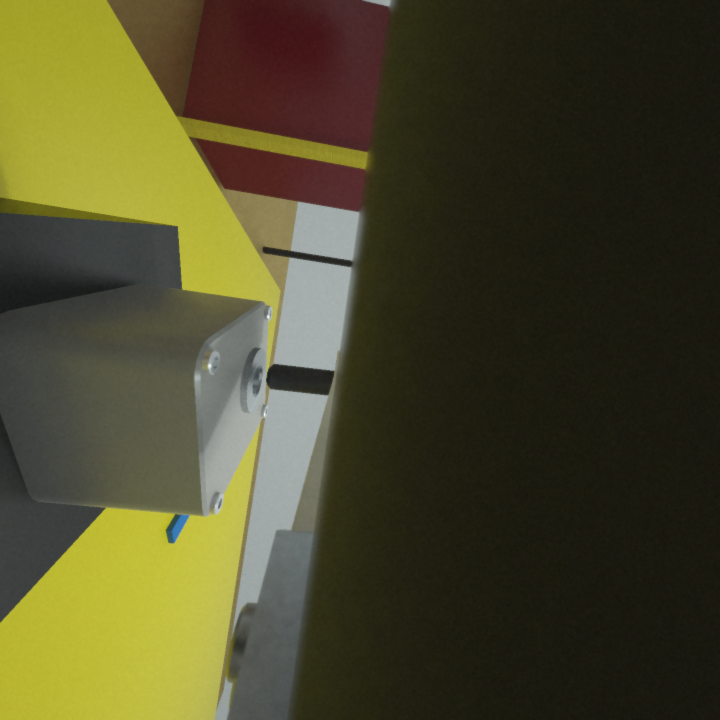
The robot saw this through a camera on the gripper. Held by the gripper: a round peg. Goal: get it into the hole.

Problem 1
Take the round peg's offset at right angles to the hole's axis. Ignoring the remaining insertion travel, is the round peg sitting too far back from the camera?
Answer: Yes.
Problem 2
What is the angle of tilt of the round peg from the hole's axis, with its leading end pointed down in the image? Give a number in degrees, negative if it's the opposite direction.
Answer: 1
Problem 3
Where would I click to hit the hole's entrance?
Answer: [257, 380]
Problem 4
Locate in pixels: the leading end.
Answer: [268, 375]
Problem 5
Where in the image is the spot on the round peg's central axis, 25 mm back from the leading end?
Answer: [327, 382]
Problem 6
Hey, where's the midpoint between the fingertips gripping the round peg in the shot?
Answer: [357, 377]
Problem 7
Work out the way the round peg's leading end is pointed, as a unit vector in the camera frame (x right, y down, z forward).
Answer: [-0.99, -0.12, -0.09]
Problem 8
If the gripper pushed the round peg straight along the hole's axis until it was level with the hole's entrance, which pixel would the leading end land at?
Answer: [261, 375]
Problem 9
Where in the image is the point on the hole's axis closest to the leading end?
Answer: [265, 381]
